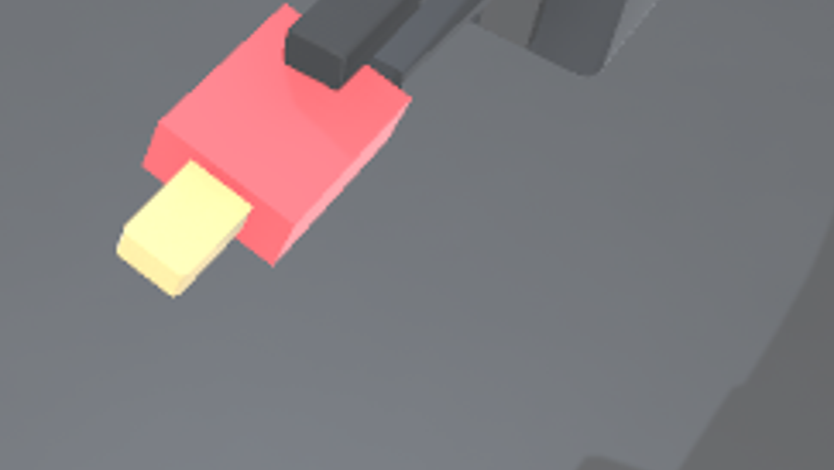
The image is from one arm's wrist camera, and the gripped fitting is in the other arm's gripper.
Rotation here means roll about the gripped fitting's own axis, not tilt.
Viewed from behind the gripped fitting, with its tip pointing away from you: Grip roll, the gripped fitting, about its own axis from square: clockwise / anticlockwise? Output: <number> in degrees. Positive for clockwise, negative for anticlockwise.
-13
